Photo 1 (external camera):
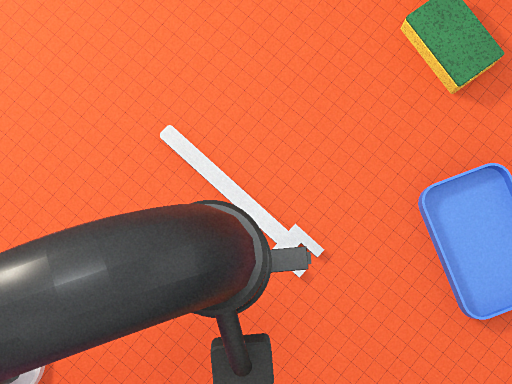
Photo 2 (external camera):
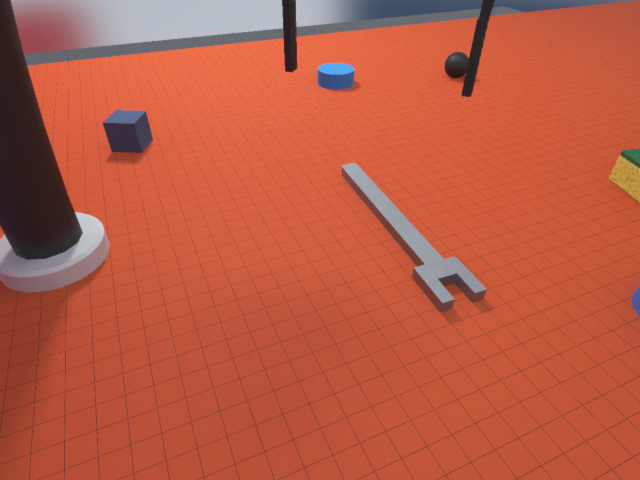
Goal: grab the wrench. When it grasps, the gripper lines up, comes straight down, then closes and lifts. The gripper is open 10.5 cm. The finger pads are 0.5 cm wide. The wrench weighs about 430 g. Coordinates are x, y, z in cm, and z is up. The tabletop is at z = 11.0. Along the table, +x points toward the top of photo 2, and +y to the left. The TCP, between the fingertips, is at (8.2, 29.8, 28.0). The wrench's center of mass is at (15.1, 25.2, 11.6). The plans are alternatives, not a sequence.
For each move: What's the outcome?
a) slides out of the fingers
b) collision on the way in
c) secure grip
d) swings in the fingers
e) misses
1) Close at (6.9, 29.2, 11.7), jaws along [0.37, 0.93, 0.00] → e
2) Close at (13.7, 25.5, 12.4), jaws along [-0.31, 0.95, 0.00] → e
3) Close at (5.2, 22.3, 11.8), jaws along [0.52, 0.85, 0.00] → a
